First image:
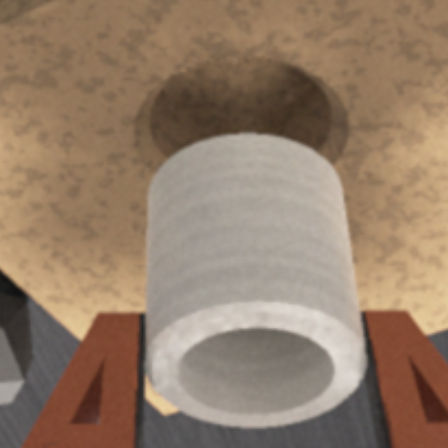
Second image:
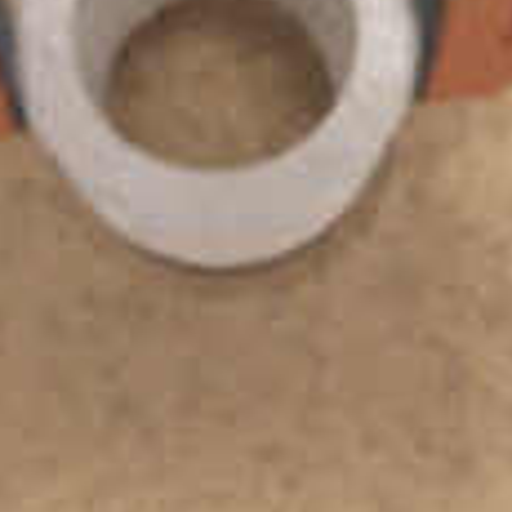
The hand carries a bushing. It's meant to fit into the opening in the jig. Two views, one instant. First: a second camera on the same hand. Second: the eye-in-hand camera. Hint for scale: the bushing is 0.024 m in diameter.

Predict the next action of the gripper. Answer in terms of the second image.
It's lined up and straight, so guide it straight in.
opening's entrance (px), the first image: (241,133)
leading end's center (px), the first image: (244,199)
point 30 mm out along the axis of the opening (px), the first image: (253,340)
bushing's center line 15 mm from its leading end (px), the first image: (251,305)
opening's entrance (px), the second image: (222,123)
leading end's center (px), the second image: (219,100)
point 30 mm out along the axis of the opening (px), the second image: (215,41)
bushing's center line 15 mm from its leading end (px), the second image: (216,57)
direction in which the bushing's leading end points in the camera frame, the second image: [0.03, 0.25, 0.97]
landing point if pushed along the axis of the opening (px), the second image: (221,124)
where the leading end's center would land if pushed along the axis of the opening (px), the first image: (240,134)
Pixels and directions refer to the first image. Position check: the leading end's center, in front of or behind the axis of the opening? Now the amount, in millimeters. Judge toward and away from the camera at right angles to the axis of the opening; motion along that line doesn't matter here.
0 mm
